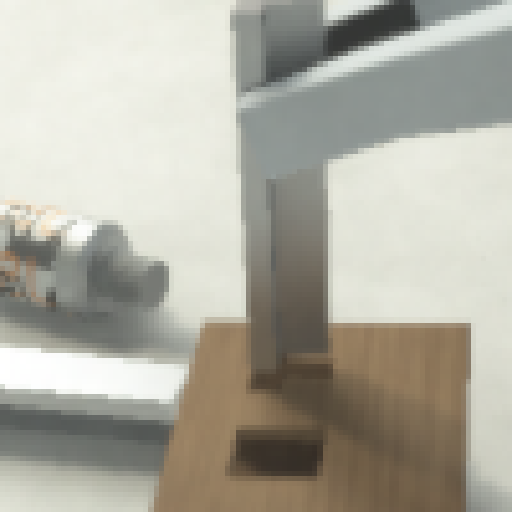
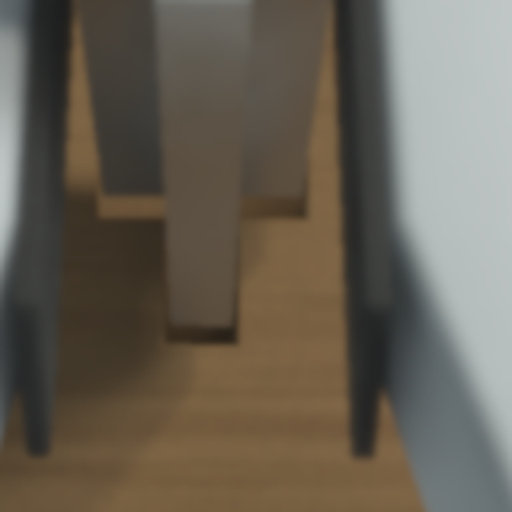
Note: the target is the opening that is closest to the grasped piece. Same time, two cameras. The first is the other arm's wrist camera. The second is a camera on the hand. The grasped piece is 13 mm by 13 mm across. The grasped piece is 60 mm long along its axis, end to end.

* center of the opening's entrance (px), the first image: [292, 369]
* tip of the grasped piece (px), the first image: [292, 350]
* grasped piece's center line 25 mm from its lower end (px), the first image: [287, 215]
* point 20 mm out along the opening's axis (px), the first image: [288, 264]
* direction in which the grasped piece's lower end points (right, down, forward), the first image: [0.08, 0.75, 0.65]
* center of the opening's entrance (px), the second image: [201, 240]
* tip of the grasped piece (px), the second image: [202, 226]
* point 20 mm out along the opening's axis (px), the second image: [203, 153]
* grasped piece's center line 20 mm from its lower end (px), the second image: [202, 135]
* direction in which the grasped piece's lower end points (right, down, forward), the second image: [0.00, 0.38, 0.92]
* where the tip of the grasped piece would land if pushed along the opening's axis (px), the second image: [201, 240]
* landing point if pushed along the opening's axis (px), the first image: [292, 369]
